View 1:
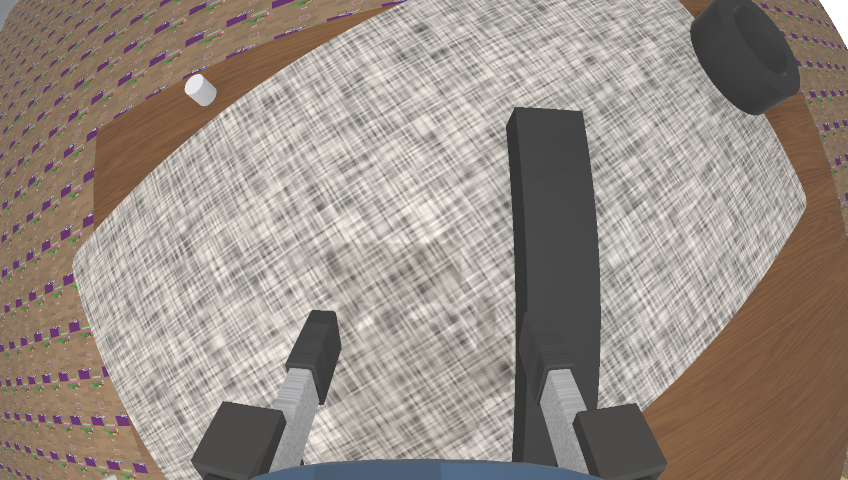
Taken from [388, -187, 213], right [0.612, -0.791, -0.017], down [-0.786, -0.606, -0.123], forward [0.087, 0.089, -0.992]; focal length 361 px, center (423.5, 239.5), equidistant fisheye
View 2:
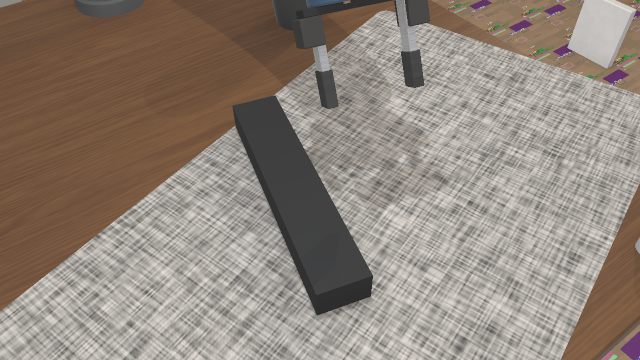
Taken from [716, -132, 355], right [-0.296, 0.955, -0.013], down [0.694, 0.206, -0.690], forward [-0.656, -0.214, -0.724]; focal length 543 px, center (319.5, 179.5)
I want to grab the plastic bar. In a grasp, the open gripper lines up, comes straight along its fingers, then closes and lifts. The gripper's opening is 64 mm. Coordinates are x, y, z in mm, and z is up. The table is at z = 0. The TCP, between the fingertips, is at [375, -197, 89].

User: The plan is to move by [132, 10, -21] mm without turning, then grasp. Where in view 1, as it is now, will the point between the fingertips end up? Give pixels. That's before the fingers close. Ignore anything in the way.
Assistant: [578, 86]

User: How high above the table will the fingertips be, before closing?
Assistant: 68 mm

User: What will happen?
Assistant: The fingers miss it, and close on air.
